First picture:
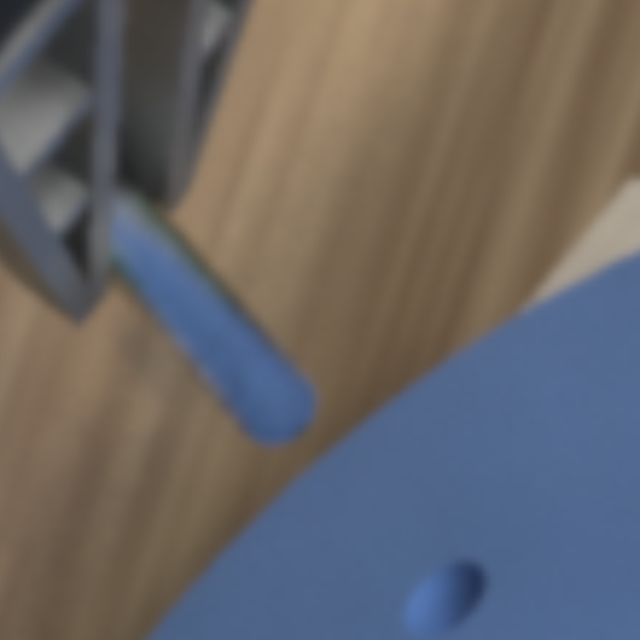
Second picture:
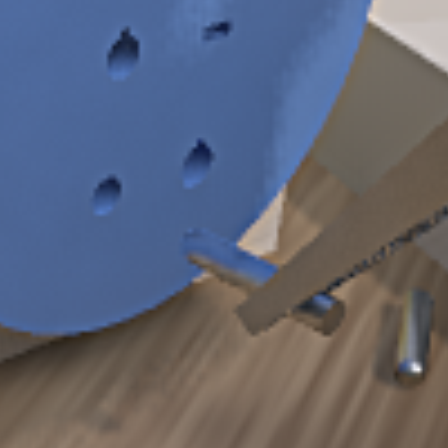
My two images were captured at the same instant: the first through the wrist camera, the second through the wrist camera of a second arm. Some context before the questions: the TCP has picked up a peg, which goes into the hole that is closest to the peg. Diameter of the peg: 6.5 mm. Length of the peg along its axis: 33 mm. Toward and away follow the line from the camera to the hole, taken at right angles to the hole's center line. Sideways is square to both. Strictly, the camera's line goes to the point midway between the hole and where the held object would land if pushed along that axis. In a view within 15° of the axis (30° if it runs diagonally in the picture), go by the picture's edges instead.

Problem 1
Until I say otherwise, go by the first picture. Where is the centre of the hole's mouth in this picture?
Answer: (445, 599)
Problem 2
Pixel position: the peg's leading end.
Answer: (297, 428)
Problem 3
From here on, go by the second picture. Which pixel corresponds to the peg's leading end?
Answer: (185, 239)
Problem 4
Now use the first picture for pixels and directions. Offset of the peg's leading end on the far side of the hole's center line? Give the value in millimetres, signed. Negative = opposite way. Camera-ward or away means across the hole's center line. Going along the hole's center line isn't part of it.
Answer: 0.1
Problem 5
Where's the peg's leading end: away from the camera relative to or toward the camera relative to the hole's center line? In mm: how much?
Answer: away, 0.1 mm
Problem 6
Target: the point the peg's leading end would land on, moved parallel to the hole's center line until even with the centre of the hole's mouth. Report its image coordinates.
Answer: (446, 597)
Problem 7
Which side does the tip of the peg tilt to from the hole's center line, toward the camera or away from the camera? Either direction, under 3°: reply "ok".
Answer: ok
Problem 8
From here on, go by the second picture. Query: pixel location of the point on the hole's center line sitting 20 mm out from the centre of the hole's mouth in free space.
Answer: (185, 238)
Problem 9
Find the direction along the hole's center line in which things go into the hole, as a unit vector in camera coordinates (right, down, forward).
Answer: [-0.65, -0.39, 0.66]
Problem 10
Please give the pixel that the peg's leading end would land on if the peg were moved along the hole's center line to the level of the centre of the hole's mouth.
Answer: (105, 196)
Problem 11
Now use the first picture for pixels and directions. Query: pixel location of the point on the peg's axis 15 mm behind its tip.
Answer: (177, 292)
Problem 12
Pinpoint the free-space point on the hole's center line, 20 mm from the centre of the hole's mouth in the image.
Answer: (297, 431)
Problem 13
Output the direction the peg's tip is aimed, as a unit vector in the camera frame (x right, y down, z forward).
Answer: [0.59, 0.68, 0.44]
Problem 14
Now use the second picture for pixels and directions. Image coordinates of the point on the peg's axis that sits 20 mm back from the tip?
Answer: (272, 285)
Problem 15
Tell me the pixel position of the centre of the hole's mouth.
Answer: (106, 196)
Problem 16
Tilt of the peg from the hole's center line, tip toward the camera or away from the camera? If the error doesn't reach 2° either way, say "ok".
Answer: ok
